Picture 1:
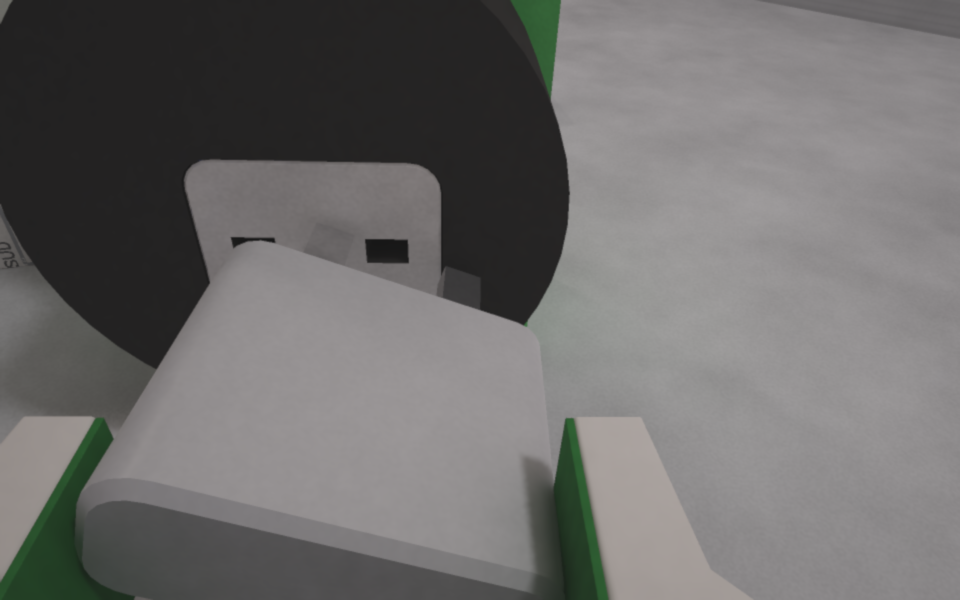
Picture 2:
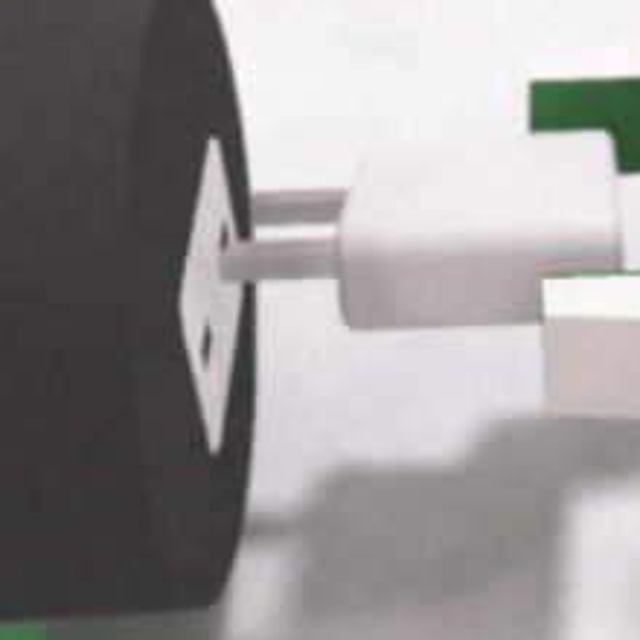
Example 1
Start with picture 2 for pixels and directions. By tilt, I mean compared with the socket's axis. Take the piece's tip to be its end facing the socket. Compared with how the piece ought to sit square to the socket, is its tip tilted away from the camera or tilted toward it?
Away from the camera

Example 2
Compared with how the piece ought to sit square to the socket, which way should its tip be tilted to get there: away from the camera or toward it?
Toward it

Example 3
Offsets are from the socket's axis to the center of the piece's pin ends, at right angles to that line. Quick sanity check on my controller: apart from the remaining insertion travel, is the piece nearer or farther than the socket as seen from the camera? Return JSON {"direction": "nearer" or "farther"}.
{"direction": "farther"}

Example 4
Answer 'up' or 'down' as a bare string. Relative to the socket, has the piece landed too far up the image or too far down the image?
up
